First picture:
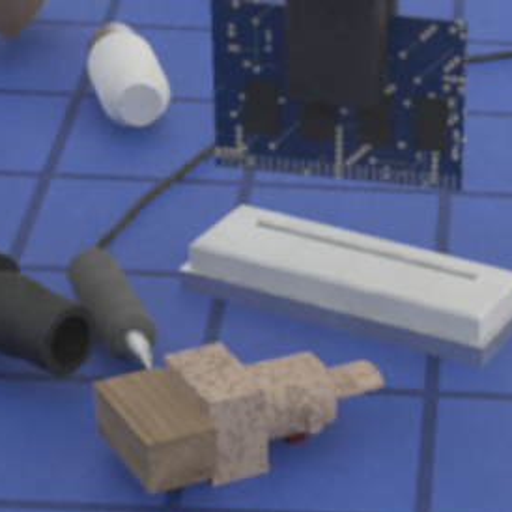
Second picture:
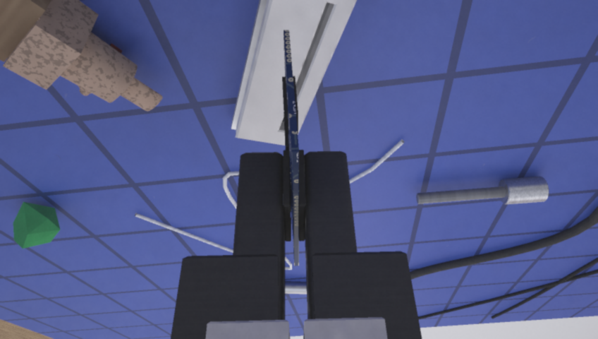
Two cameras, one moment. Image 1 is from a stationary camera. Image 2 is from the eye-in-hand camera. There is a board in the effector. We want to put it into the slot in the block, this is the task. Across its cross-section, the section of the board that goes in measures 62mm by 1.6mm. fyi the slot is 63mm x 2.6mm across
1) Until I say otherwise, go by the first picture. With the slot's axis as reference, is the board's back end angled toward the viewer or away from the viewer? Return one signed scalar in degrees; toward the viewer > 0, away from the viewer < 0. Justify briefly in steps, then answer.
If it were straight, the board would be seen about 65° from end-on
It's seen about 67° from end-on
Its back end leans 67 - 65 = 2° away from the viewer, so its leading end points toward the viewer
=> -2

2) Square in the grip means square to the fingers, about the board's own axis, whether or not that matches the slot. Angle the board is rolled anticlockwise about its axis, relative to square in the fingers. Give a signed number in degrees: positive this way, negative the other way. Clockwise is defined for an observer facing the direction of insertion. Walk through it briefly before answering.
Across its leading end, its midline runs from (220, 165) to (457, 189)
Square in the fingers, that would run from (220, 165) to (457, 189)
So it's rolled about 0°
=> 0

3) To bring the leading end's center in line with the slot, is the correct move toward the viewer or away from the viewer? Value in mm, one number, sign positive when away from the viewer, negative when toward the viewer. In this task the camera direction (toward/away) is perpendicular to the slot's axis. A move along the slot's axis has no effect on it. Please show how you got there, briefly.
The first picture: leading end at (338, 177), slot at (363, 248)
The second picture: leading end at (288, 109), slot at (302, 78)
Let g be the gap along the axis, d the offset away from the first picture's camera, and s the offset to the right in the first picture
s ≈ -6.2 mm
In the first picture it looks 17.3 mm out along the axis: 0.89 g + 0.45 d = 17.3
In the second picture it looks -5.1 mm across the axis (right is positive): 0.99 d + 0.15 s = -5.1
Solving: g = 21.6 mm, d = -4.2 mm
=> 4.2

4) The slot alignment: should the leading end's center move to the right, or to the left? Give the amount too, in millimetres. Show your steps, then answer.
Leading end at (338, 177), slot at (363, 248)
Gap along the axis ≈ 21.5 mm
Pushed straight in, it lands at (339, 256)
Its miss has a component of 24.5 px to the left
Scale that way ≈ 3.93 px/mm
Offset = 24.5 / 3.93 = 6.2 mm
=> Right, 6.2 mm

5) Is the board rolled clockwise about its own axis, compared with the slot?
No

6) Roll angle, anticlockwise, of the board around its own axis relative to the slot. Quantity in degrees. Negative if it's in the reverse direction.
16
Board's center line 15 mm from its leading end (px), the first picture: (338, 120)
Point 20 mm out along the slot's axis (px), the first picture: (363, 176)
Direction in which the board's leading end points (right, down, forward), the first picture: [-0.05, 0.82, 0.58]
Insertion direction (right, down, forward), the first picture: [-0.05, 0.80, 0.60]
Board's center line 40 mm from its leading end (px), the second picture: (295, 214)
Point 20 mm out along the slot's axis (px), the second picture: (304, 117)
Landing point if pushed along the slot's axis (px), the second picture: (287, 67)
